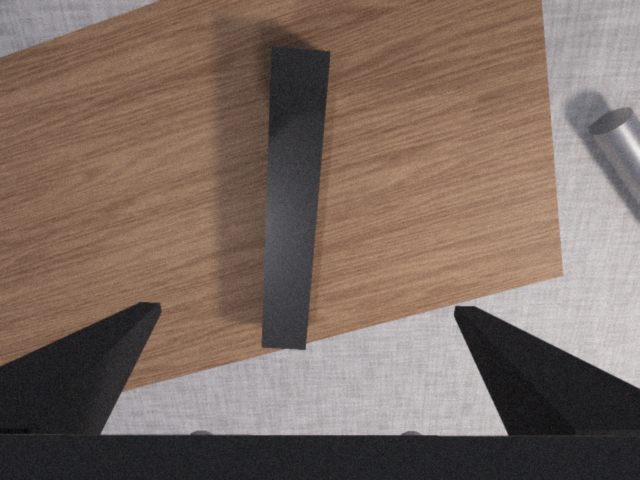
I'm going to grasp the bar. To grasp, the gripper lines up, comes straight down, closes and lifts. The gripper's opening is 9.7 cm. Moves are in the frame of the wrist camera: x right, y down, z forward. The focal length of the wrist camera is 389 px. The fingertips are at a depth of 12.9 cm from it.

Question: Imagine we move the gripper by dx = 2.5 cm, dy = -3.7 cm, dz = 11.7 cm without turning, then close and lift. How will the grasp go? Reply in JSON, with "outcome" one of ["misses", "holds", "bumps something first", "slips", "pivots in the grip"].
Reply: {"outcome": "bumps something first"}

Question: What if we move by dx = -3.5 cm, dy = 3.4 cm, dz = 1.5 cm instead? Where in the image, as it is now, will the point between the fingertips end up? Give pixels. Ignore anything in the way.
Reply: [216, 392]

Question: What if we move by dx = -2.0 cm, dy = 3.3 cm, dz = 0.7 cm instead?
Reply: [251, 401]

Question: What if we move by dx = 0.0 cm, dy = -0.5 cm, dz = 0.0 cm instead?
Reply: [309, 293]
